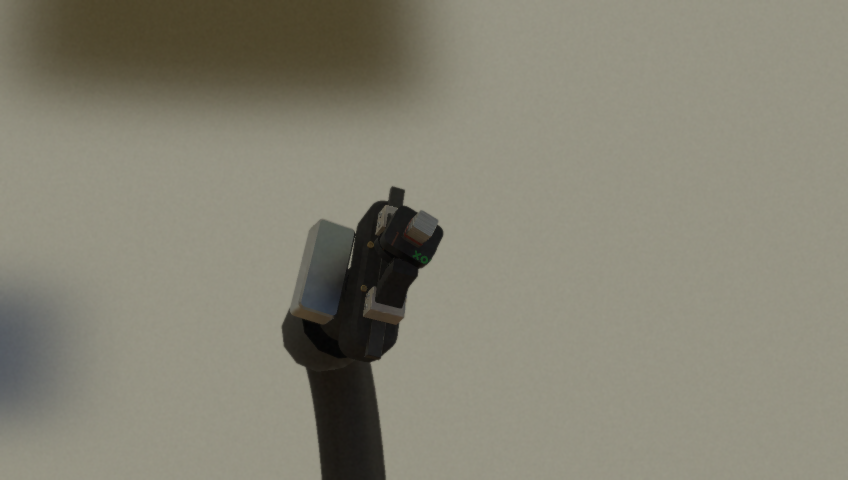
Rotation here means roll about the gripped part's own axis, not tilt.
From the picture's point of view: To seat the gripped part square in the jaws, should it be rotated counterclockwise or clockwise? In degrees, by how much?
17 deg counterclockwise
